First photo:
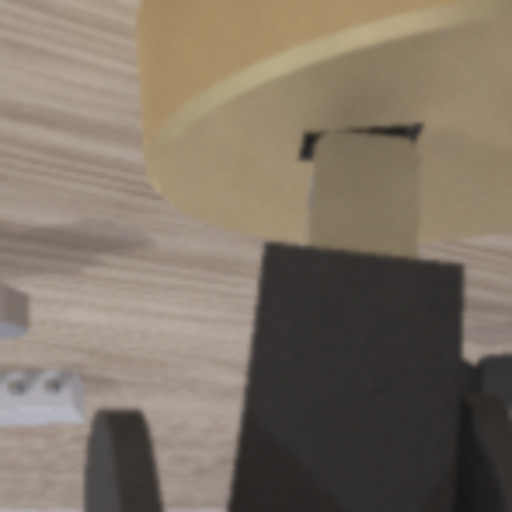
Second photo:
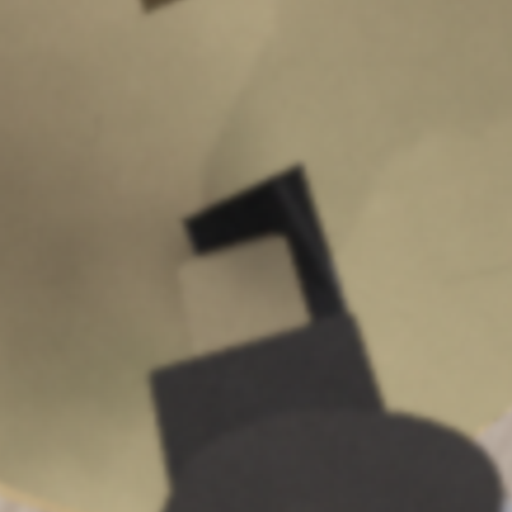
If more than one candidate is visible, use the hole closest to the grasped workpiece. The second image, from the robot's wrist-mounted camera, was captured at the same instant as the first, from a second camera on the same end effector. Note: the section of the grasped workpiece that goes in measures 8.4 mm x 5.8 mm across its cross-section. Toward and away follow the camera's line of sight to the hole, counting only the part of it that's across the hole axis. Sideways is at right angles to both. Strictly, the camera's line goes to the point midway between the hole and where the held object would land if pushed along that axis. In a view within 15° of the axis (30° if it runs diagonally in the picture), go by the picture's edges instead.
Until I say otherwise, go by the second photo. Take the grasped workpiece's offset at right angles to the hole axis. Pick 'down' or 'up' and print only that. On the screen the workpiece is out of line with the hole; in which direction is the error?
down
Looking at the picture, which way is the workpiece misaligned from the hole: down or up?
Down
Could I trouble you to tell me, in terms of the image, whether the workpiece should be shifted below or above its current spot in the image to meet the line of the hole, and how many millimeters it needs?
Above, 2 mm
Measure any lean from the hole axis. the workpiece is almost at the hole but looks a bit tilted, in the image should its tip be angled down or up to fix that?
its tip should be angled down.
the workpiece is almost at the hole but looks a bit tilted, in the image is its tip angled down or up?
its tip is angled up.
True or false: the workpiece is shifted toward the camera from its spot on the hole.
True
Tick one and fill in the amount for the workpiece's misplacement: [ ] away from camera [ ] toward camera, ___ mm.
Toward camera, 1 mm
